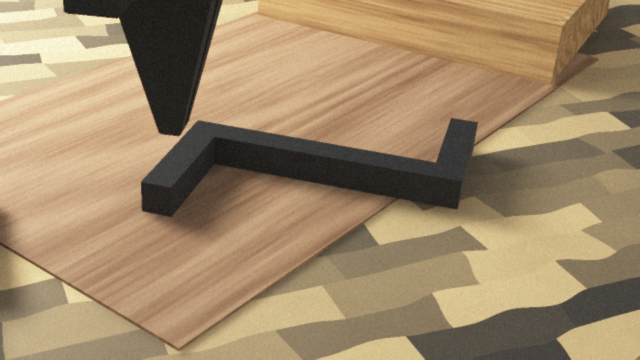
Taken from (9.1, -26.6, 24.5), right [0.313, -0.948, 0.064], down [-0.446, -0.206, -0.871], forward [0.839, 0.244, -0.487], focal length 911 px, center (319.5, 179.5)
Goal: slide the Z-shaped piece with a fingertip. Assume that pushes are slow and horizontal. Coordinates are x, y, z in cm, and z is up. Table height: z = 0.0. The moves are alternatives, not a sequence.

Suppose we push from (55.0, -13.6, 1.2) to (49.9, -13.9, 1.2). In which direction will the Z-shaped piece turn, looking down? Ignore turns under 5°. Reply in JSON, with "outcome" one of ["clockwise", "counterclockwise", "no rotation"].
{"outcome": "counterclockwise"}

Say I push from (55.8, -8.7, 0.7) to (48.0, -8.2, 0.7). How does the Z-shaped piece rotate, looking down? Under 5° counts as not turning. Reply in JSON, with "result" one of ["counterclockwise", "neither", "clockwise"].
{"result": "counterclockwise"}

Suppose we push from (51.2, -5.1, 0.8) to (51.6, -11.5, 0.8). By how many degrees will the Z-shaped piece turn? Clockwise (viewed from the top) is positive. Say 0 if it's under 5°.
0
